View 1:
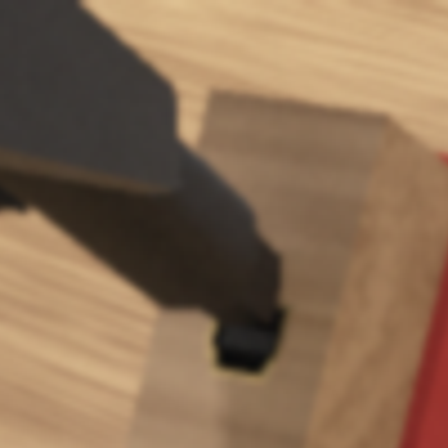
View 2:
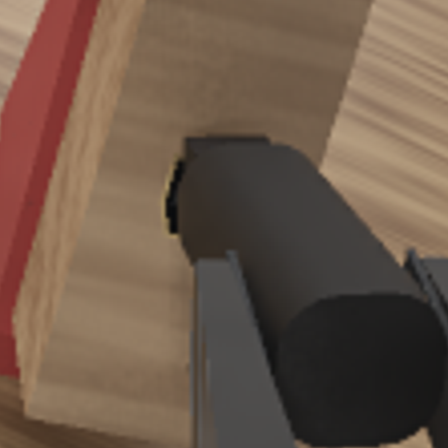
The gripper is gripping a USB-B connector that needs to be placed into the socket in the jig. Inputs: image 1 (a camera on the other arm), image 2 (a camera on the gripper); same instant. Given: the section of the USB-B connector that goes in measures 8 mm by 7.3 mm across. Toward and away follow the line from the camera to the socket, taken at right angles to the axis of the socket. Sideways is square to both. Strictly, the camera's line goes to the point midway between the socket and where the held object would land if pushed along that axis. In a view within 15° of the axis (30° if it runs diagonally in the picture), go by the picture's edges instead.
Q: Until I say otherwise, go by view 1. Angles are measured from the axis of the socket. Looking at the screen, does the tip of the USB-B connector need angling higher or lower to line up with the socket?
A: Higher
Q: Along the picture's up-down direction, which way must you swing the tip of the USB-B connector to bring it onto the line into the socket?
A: Upward
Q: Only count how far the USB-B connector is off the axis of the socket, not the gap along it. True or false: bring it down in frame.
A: True
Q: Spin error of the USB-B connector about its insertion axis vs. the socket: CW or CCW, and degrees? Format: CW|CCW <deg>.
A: CCW 14
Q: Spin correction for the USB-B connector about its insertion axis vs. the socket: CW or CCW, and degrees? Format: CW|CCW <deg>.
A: CW 14
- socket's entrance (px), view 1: (246, 338)
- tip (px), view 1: (248, 293)
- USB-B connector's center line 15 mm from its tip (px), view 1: (189, 243)
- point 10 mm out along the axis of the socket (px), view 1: (205, 316)
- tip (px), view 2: (223, 171)
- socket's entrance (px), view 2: (207, 203)
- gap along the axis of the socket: 2.0 mm
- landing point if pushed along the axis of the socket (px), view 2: (219, 163)
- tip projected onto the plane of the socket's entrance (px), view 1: (256, 298)
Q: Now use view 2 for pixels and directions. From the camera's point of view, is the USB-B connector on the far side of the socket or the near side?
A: The near side
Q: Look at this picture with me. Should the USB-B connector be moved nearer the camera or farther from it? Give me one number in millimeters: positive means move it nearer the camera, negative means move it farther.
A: -3.4 mm
